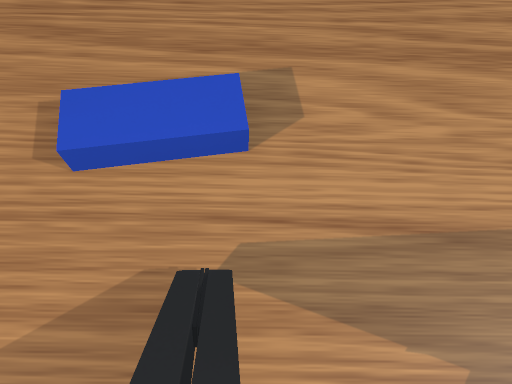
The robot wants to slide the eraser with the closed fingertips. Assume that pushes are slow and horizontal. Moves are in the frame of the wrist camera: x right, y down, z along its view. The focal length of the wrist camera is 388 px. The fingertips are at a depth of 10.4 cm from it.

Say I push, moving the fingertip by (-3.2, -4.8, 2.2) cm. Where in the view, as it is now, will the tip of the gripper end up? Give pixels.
(116, 115)

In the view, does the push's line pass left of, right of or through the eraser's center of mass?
Left of it

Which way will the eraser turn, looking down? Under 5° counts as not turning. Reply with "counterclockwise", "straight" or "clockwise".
clockwise

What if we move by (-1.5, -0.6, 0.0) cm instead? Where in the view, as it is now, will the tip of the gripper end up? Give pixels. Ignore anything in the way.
(150, 254)

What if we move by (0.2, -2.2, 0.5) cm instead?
(214, 196)
